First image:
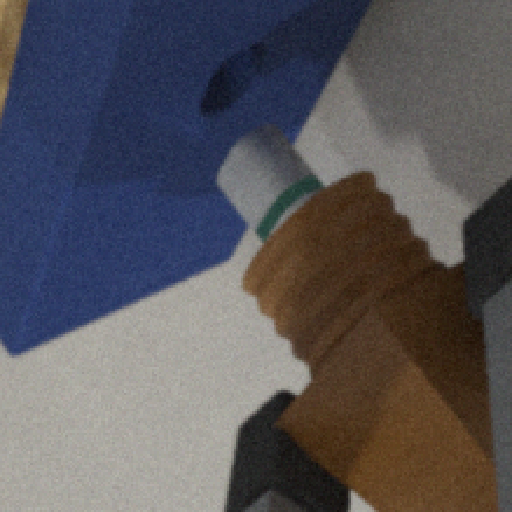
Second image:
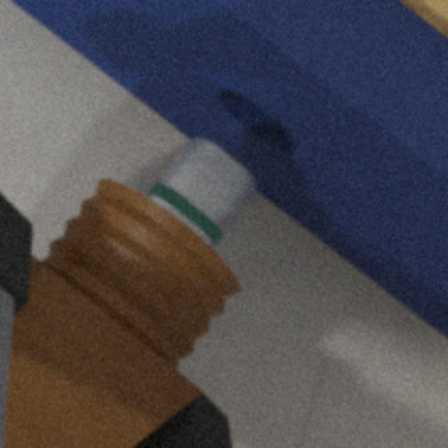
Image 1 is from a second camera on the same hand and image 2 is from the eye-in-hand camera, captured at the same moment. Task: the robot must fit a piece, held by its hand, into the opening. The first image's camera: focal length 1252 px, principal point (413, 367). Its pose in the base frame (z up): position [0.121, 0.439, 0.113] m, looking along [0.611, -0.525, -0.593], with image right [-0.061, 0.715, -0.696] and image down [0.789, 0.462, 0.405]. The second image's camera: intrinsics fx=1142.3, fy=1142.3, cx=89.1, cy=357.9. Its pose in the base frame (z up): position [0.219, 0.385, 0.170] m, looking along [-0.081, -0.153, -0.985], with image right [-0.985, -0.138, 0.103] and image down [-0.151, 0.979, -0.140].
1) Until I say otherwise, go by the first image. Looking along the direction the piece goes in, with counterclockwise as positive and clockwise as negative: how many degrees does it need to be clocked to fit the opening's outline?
5.7°
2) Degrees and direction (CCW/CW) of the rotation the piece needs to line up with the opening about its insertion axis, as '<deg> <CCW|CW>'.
5.7 CCW
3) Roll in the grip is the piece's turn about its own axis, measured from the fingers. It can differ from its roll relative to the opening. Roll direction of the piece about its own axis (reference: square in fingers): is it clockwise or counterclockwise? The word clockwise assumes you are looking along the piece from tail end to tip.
Counterclockwise
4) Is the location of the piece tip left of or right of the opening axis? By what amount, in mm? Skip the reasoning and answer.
Left, 4.3 mm
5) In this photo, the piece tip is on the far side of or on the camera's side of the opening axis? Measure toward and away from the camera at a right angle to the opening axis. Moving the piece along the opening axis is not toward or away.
Camera's side
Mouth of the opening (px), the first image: (235, 81)
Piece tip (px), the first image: (246, 153)
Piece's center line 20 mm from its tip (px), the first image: (346, 283)
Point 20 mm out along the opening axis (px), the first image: (330, 206)
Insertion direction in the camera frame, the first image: [-0.59, -0.79, 0.16]
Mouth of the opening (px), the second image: (256, 124)
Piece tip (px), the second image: (224, 163)
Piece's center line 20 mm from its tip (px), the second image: (133, 282)
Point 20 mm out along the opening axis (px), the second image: (170, 235)
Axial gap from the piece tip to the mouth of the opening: 9.5 mm
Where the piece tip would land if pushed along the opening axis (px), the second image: (266, 110)
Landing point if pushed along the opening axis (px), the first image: (200, 93)
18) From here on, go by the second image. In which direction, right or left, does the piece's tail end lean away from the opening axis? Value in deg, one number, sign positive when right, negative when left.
0.3
